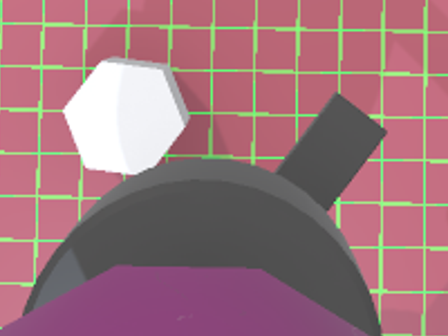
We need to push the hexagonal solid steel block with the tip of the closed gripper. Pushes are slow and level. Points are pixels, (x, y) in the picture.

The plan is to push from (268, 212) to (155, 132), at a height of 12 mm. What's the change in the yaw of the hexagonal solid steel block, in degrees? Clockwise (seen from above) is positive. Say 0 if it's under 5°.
0
